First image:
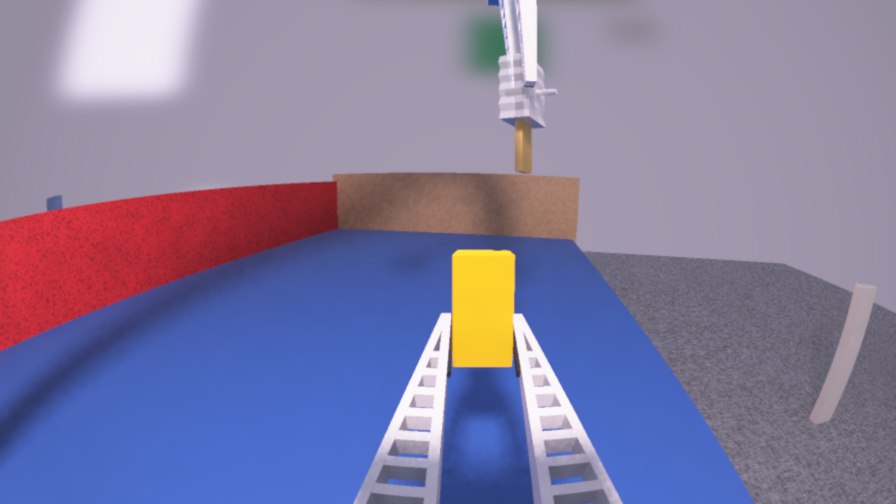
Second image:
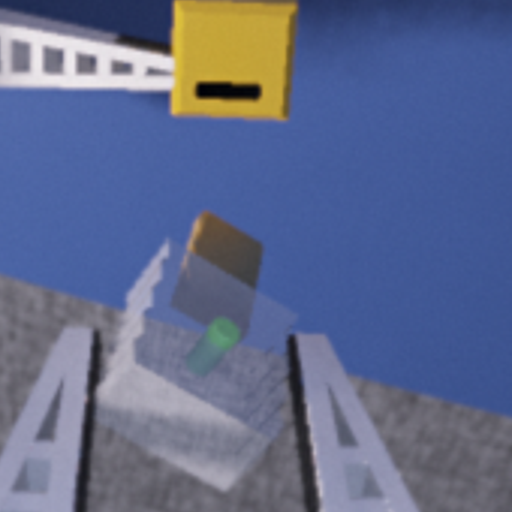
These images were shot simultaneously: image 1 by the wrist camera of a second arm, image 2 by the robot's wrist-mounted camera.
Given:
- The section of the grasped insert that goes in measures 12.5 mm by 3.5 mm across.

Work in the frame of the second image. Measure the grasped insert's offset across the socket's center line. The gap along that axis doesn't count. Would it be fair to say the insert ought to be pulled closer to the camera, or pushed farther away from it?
pulled
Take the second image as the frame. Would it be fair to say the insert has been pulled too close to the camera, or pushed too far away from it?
pushed
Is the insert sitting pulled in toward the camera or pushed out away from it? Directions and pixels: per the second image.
Pushed out away from the camera, 11.8 mm.
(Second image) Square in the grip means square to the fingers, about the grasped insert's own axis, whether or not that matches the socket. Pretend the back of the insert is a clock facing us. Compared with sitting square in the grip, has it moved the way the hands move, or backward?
It has moved the way the hands move, 29°.
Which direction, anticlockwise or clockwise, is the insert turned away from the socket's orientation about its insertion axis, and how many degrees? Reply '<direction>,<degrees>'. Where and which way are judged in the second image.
clockwise,29
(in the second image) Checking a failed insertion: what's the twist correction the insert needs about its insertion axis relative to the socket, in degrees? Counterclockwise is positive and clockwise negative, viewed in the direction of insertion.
29°
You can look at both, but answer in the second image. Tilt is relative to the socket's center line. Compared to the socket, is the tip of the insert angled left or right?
Right.
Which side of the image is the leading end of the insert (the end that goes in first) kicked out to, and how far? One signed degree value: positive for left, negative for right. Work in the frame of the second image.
-7°
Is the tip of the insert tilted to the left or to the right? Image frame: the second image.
The tip is tilted to the right.
